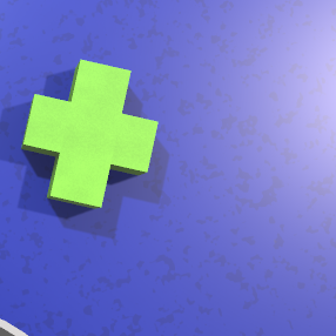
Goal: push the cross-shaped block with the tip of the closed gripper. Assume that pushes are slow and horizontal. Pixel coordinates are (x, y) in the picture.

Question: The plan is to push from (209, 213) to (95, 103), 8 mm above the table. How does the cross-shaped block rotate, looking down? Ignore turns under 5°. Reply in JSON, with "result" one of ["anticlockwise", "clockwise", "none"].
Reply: {"result": "anticlockwise"}
